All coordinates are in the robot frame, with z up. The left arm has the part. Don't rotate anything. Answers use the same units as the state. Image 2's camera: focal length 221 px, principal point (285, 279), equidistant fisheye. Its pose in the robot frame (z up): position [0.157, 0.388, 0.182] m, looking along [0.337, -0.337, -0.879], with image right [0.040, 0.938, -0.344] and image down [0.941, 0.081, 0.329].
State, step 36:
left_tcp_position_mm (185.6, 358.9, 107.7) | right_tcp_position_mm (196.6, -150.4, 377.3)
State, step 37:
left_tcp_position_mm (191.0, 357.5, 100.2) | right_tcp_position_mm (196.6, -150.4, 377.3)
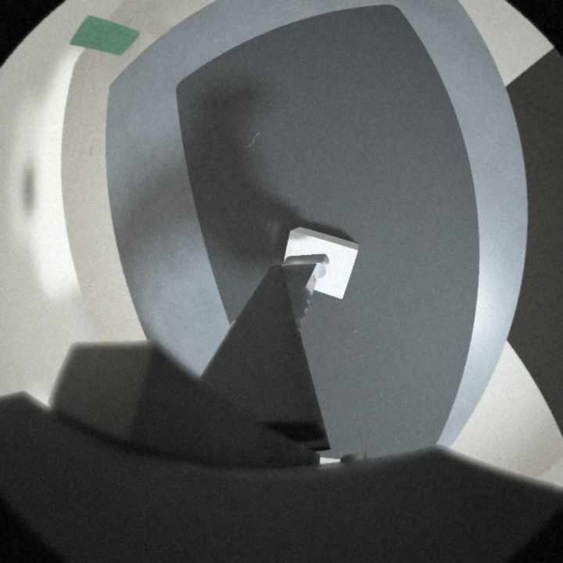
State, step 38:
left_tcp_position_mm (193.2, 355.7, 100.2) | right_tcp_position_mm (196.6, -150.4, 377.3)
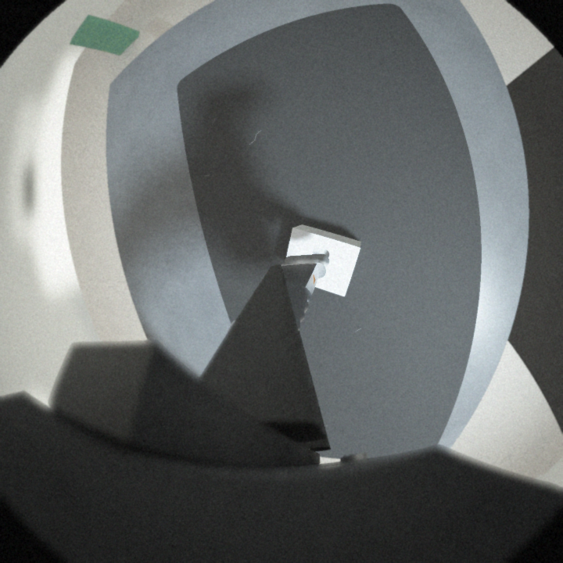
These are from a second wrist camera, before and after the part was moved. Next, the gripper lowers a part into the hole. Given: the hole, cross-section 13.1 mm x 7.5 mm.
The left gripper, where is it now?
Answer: (193.2, 355.7, 100.2)
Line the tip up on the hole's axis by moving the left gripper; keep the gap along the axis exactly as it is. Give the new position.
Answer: (194.5, 359.4, 100.2)
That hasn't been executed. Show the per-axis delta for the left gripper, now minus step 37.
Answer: (2.2, -1.8, 0.0)
